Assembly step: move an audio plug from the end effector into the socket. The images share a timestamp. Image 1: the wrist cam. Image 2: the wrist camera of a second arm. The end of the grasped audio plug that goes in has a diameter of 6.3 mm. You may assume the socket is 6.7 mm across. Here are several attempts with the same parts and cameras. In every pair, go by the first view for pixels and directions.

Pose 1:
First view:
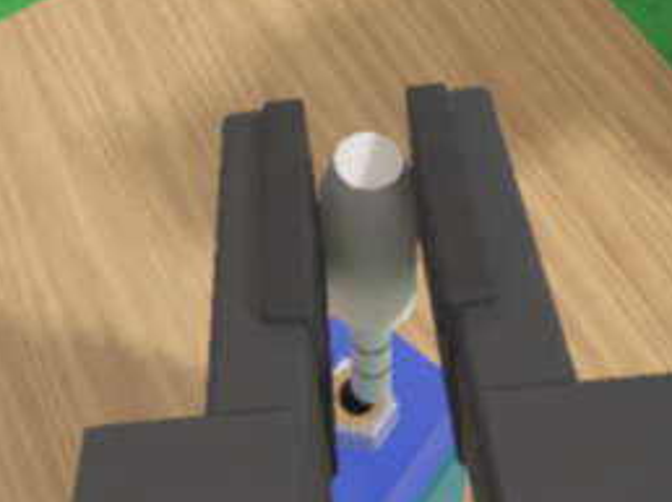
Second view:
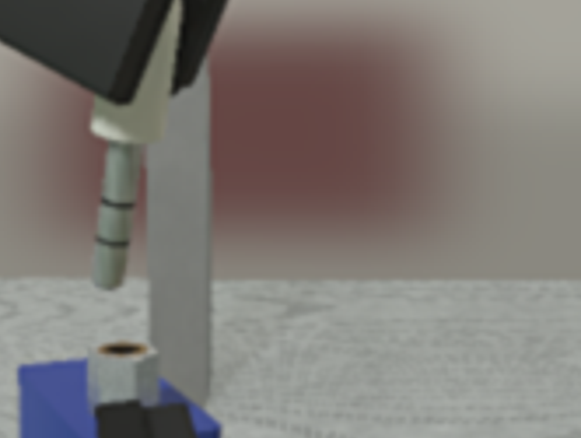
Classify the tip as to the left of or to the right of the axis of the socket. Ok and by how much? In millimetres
Right, 3 mm
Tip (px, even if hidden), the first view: [370, 386]

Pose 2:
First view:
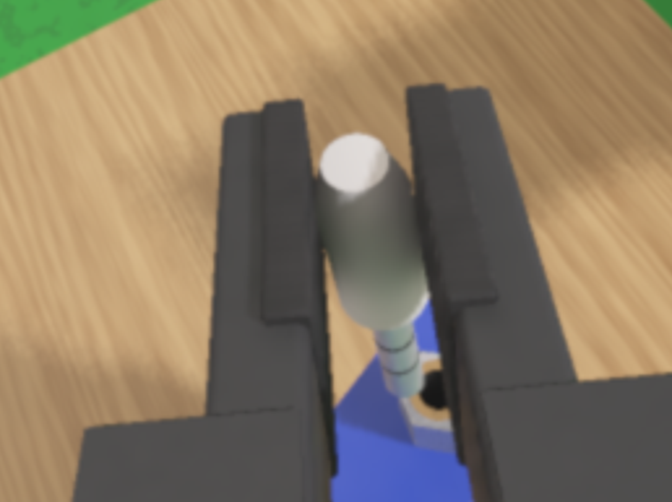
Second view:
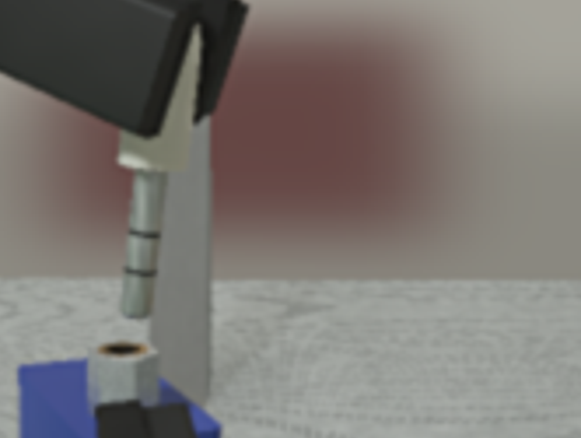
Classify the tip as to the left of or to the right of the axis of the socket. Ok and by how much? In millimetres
Left, 5 mm
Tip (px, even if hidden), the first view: [404, 381]

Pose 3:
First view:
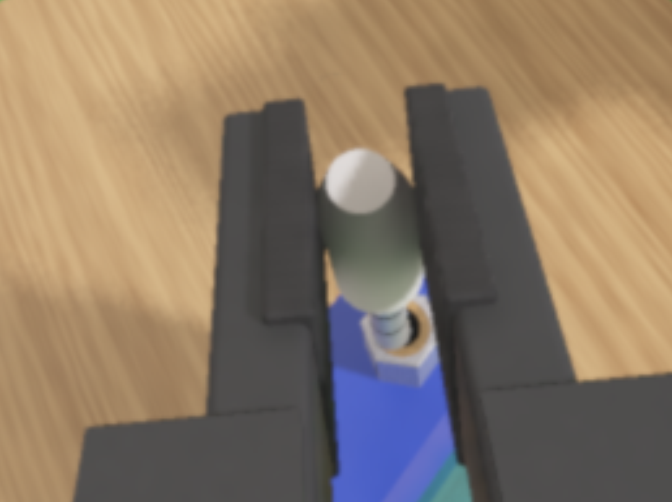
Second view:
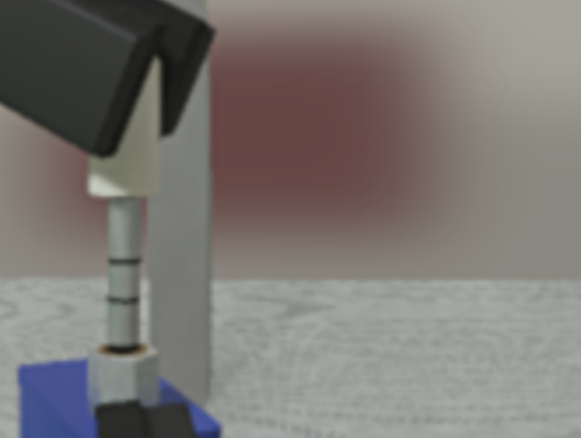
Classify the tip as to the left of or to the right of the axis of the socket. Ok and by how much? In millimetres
Left, 2 mm
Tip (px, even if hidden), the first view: [391, 332]
